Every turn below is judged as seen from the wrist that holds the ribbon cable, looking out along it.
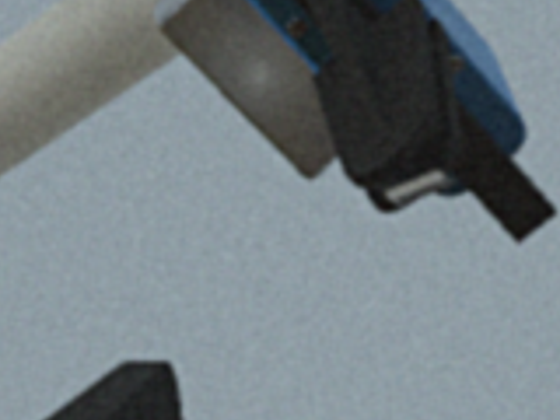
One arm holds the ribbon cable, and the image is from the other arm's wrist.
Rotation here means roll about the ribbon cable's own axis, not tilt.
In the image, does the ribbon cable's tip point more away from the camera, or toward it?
toward
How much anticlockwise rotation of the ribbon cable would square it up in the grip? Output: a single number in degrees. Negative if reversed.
-23
